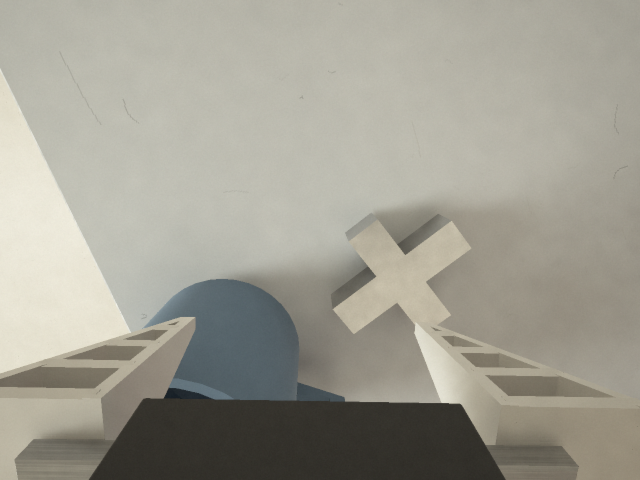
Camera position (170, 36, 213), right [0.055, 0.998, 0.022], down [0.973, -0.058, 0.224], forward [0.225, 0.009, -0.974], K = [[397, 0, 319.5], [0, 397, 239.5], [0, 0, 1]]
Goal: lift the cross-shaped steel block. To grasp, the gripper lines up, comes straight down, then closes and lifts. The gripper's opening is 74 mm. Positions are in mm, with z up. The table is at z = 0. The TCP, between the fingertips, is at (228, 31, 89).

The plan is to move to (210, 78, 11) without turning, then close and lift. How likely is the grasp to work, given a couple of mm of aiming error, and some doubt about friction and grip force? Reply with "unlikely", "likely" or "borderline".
unlikely

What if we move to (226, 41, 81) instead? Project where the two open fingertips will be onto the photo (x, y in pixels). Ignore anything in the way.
(231, 305) and (438, 310)

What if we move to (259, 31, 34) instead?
(235, 334) and (386, 337)

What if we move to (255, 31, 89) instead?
(205, 393) and (415, 397)

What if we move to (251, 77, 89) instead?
(336, 376) and (545, 380)

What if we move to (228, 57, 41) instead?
(284, 273) and (445, 277)

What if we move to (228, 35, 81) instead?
(215, 311) and (422, 316)

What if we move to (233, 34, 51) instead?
(229, 295) and (400, 299)

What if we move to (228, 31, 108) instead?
(177, 350) and (431, 355)
